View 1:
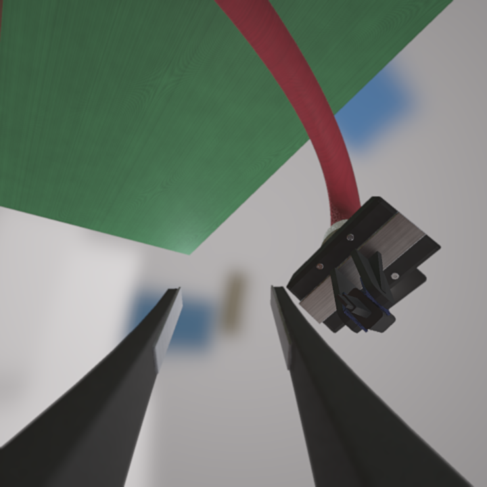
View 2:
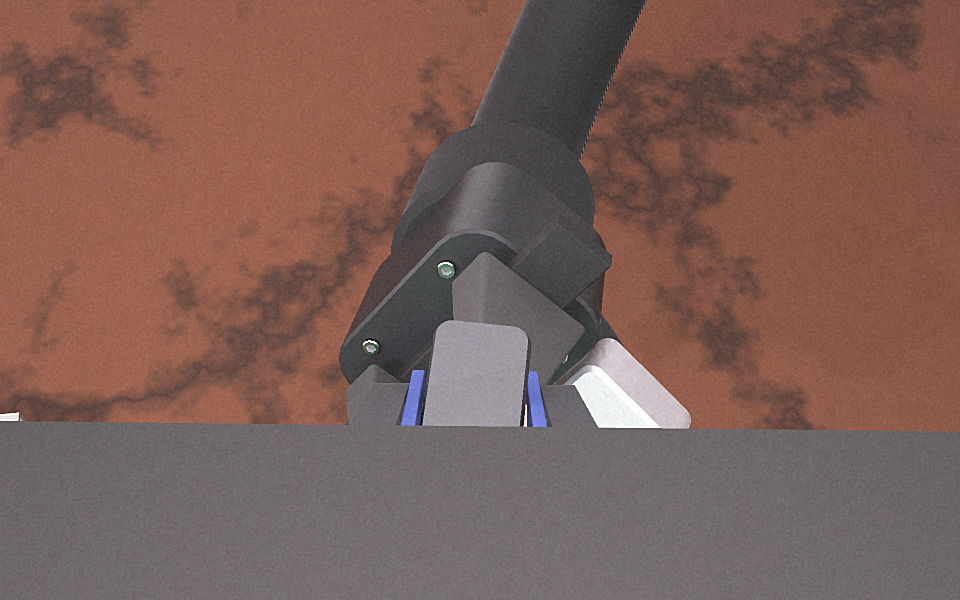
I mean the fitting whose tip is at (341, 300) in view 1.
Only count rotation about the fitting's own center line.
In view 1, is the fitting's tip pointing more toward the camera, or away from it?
Toward

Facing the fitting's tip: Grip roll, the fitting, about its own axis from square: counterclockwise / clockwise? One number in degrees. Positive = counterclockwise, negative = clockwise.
6
